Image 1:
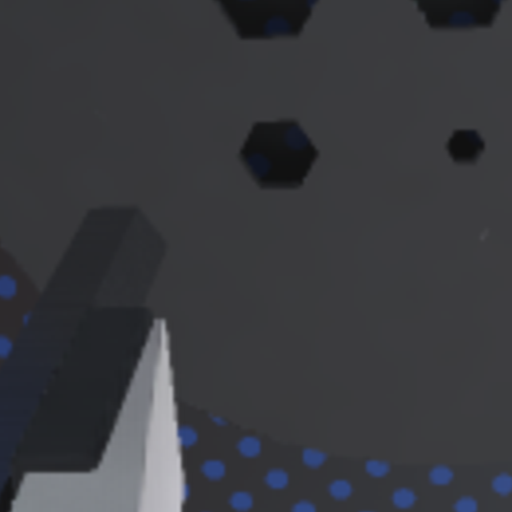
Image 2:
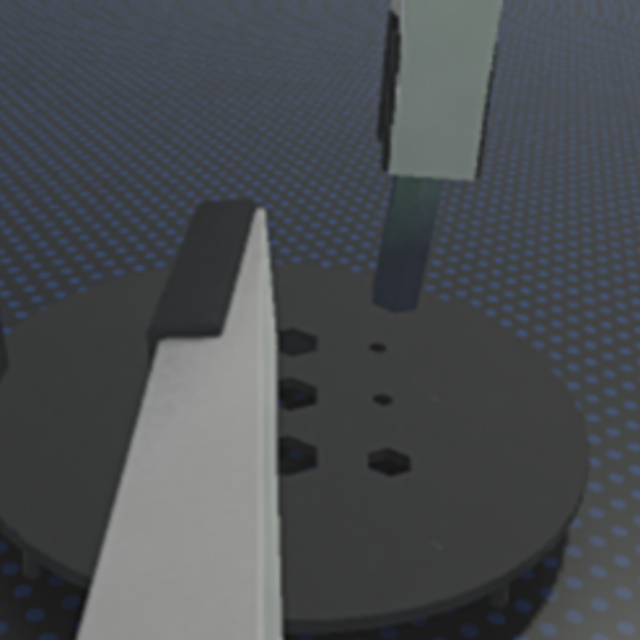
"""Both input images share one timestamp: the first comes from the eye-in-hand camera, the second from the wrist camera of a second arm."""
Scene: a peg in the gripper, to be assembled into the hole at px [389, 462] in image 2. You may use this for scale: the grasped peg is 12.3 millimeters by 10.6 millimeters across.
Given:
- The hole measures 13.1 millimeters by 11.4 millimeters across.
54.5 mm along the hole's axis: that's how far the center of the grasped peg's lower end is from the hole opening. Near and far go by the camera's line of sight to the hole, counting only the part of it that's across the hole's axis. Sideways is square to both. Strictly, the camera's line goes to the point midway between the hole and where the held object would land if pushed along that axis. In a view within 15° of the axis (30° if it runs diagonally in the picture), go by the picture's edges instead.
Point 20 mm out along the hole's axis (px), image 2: (396, 395)
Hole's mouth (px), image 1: (278, 155)
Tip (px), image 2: (393, 301)
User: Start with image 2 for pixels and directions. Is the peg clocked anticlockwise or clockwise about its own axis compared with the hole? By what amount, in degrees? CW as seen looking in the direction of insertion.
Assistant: 0 degrees
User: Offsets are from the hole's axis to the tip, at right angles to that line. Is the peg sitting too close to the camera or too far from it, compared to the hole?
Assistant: Too close
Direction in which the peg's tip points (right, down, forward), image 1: [0.08, -0.39, 0.92]
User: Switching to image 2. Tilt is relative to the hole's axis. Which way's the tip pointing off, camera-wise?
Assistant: Away from the camera.
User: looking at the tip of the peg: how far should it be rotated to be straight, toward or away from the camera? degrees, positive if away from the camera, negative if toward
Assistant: -2°
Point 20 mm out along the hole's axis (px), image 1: (269, 193)
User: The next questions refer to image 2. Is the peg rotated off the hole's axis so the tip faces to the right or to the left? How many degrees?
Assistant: 5 degrees left
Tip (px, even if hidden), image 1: (120, 244)
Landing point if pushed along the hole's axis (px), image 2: (371, 497)
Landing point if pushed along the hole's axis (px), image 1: (180, 128)
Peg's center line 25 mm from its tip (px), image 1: (73, 342)
